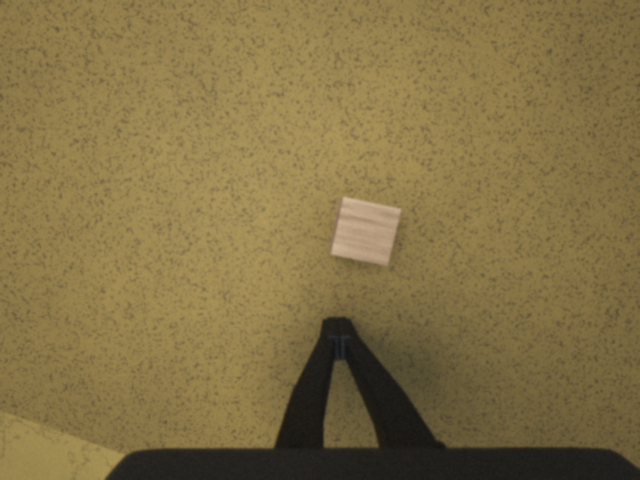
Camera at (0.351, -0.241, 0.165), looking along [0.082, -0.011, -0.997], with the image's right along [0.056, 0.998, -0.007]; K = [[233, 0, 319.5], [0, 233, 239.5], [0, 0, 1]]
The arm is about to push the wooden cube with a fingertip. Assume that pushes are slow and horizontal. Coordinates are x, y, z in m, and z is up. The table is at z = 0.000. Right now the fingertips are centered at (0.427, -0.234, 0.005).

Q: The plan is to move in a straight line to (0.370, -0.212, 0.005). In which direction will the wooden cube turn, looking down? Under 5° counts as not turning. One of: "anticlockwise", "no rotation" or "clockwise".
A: anticlockwise
